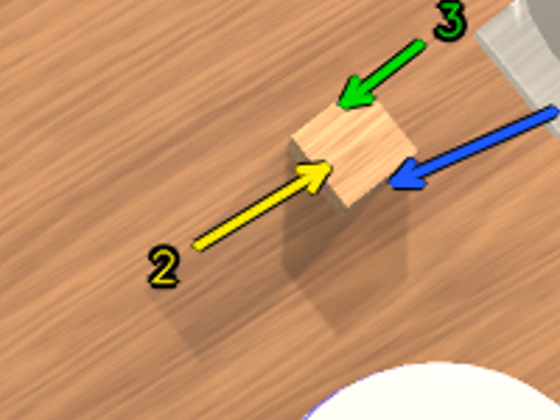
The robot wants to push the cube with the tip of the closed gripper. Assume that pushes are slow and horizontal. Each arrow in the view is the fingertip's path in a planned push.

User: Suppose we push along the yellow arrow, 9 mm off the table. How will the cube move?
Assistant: It slides along with almost no turn.
